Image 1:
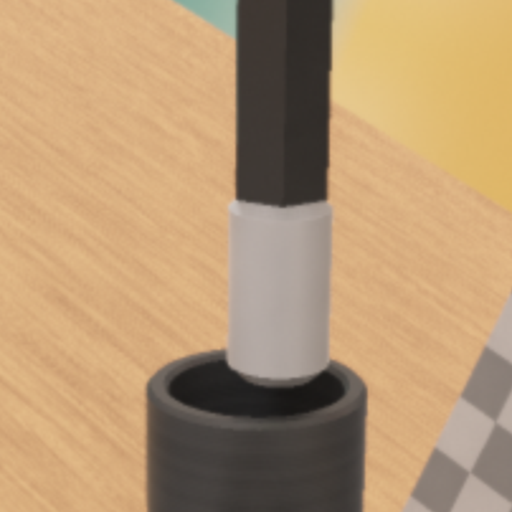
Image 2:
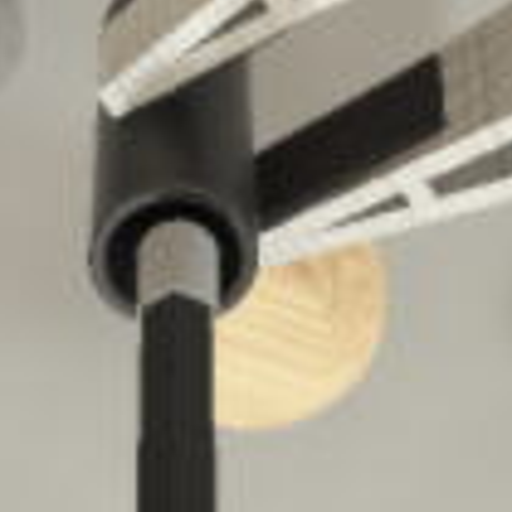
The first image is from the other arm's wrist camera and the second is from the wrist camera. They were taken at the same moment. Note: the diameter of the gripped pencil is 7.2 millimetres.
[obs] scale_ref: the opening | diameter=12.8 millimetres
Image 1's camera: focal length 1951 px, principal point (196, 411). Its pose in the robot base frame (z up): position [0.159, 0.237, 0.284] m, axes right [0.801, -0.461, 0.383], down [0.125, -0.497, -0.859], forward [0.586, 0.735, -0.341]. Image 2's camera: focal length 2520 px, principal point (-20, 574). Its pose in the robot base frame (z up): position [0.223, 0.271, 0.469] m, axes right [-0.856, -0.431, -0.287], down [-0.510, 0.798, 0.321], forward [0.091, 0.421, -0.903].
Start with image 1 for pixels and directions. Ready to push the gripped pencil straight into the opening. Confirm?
Yes. It's lined up and straight, so guide it straight in.
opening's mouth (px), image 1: (256, 383)
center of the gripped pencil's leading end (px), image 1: (277, 373)
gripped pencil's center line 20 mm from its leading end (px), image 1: (282, 96)
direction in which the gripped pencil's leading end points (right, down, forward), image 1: [0.00, 0.93, 0.37]
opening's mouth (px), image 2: (173, 260)
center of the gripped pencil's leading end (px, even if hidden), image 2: (177, 248)
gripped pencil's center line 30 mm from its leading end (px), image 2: (177, 430)
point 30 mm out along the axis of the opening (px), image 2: (172, 441)
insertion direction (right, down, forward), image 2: [0.06, -0.62, 0.78]
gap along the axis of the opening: 1 mm
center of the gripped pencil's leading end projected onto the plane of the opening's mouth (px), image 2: (178, 241)
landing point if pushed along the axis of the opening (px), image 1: (277, 390)
